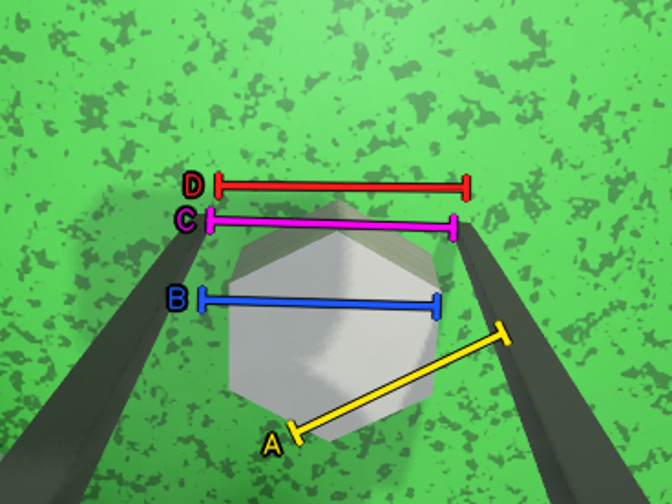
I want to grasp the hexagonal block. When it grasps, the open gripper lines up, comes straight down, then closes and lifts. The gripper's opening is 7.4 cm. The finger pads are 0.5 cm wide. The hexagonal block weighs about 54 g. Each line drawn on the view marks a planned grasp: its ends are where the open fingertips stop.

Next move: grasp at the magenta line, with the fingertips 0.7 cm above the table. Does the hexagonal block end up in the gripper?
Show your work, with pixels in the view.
Open fingertips: (210, 220) and (453, 227)
Way in: clear.
The fingers overlap it by 1.2 cm from their tips.
They meet a corner or a slope.
That's too steep for friction to hold.
Answer: No
